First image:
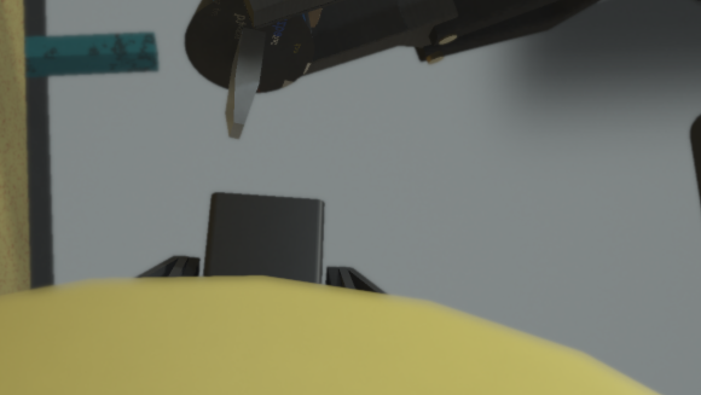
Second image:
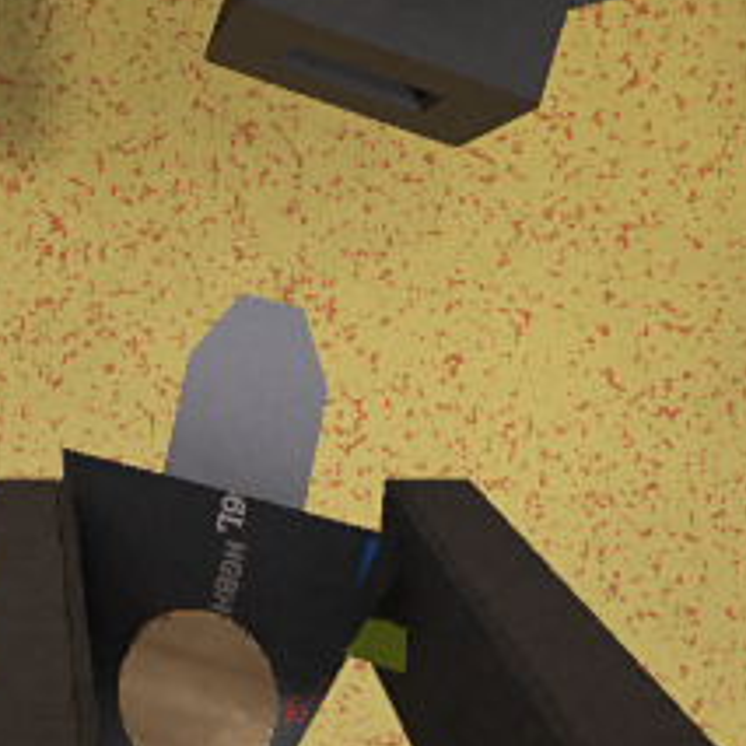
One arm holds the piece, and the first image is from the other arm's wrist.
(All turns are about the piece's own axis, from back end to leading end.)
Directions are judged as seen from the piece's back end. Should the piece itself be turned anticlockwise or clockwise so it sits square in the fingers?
clockwise

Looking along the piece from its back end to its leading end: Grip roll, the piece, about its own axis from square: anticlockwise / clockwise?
anticlockwise
